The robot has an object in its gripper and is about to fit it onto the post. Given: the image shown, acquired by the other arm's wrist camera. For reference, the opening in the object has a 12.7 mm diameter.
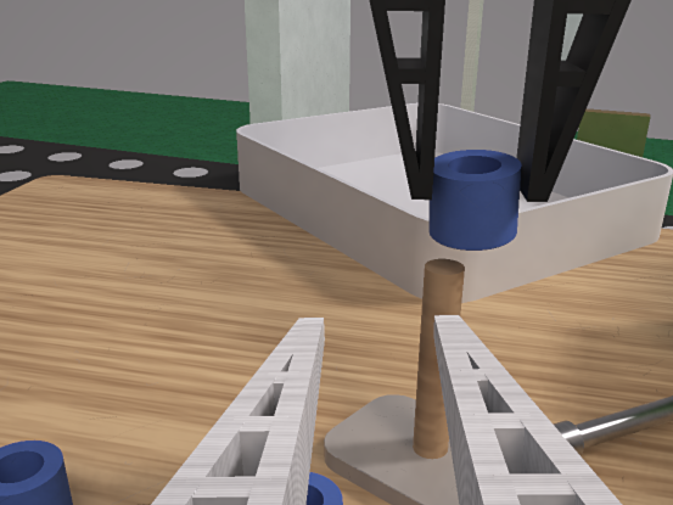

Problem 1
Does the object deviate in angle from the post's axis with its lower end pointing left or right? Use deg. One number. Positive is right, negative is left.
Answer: 3
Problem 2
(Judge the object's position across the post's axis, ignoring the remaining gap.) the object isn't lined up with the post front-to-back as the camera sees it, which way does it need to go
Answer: forward, toward the camera
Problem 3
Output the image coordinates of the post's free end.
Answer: (444, 266)
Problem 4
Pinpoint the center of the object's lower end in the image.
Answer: (472, 231)
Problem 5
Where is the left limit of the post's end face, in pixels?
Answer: (424, 265)
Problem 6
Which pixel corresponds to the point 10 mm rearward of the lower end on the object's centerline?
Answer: (473, 194)
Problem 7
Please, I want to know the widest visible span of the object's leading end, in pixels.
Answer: 88
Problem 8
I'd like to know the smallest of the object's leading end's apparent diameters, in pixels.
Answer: 37
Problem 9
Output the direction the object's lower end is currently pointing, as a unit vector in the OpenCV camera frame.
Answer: [0.06, 0.86, 0.51]
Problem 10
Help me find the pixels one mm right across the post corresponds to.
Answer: 3.9
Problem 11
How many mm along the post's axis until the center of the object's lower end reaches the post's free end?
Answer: 9.5 mm
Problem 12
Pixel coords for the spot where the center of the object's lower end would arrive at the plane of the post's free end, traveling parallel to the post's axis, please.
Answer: (469, 266)
